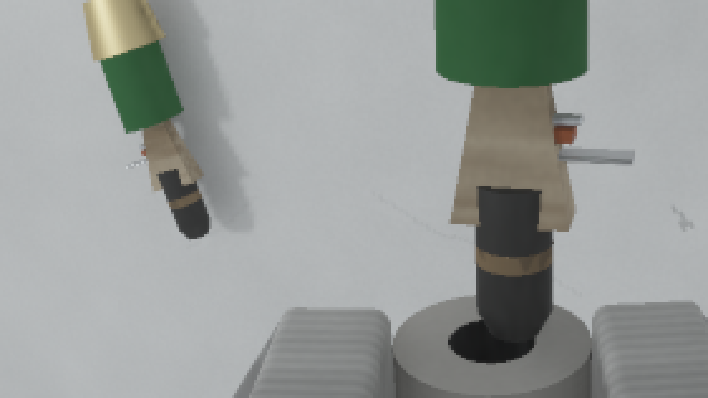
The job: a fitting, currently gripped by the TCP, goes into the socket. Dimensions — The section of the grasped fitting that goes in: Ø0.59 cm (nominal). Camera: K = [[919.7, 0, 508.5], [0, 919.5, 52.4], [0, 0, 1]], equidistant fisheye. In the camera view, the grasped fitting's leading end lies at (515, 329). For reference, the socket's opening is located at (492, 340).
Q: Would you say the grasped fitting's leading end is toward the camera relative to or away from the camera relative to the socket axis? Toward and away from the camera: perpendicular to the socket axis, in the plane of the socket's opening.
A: away
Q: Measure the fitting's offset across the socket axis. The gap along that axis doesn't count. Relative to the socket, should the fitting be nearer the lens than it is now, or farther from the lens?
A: Nearer
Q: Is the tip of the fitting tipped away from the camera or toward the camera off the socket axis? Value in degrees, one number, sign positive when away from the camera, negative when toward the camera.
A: 0
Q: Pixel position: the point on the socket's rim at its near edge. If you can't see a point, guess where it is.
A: (492, 363)
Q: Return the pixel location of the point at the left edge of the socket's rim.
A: (448, 340)
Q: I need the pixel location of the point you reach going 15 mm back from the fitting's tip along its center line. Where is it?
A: (513, 148)
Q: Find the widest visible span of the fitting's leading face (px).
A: 50
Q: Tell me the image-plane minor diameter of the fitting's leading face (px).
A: 25
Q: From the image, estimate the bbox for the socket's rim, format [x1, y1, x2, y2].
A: [448, 319, 535, 363]
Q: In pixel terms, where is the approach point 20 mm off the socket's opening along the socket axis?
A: (486, 89)
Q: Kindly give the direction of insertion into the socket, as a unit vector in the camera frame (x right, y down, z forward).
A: [0.01, 0.97, 0.23]
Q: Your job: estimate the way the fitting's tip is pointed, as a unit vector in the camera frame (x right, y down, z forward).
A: [0.01, 0.97, 0.23]
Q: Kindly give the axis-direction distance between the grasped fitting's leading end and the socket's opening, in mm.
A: 0.2
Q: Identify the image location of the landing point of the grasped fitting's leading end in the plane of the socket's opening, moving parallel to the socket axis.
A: (515, 330)
